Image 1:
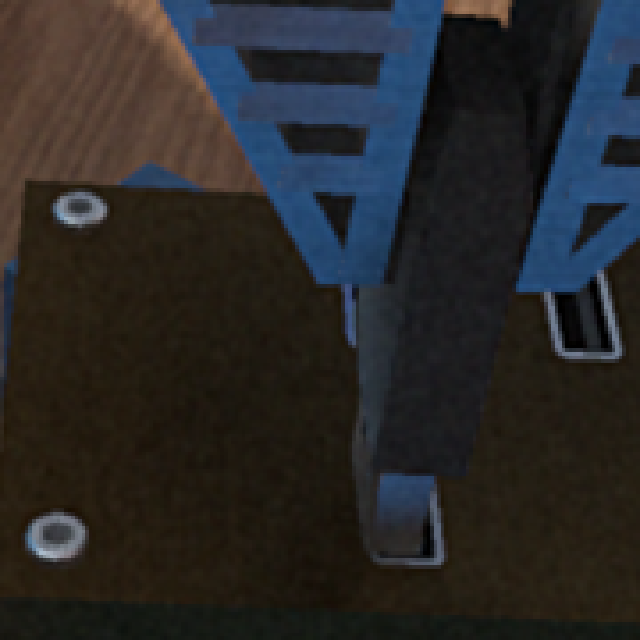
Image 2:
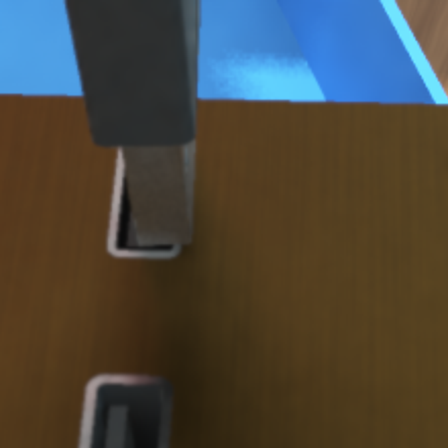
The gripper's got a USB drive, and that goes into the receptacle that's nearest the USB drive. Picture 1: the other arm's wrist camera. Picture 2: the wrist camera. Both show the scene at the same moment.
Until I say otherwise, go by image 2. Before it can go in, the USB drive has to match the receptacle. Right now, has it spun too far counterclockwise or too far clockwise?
counterclockwise

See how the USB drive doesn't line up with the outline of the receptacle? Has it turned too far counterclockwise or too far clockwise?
counterclockwise

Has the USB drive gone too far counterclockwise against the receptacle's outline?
Yes

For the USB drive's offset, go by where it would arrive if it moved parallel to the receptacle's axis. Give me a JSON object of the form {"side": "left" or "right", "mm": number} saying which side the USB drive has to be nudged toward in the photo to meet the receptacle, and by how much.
{"side": "left", "mm": 2}

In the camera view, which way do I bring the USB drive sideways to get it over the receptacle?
To the left

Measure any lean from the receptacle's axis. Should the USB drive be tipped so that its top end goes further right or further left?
right

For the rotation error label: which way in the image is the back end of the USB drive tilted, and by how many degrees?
Left, 2°
